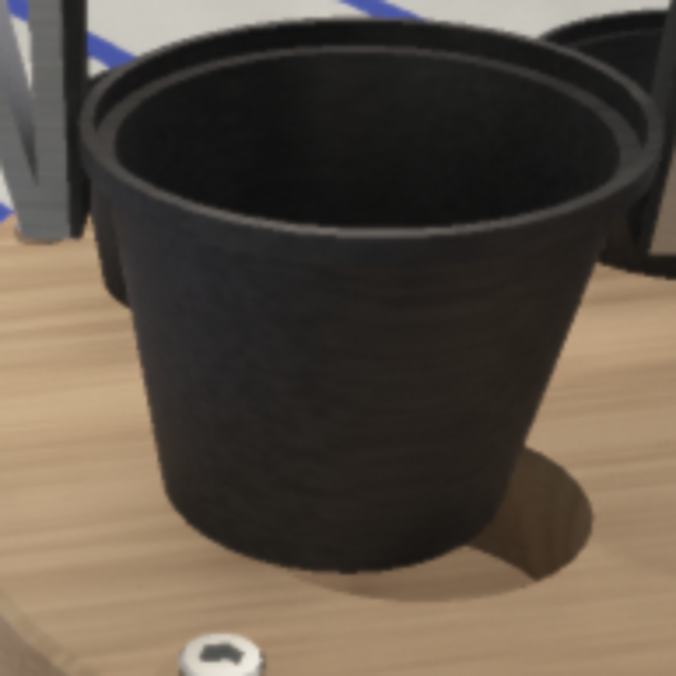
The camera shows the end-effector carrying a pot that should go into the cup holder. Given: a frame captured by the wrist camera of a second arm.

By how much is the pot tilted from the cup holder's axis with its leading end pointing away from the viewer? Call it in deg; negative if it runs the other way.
4
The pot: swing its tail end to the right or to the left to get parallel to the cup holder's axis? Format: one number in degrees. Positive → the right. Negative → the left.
-1
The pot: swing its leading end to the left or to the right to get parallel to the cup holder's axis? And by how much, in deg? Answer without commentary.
1 degree right
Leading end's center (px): (330, 472)
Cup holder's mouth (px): (403, 501)
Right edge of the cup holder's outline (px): (592, 513)
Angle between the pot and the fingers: 0 degrees
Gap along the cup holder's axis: 2.1 mm
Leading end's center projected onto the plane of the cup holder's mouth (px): (328, 494)
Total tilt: 4 degrees
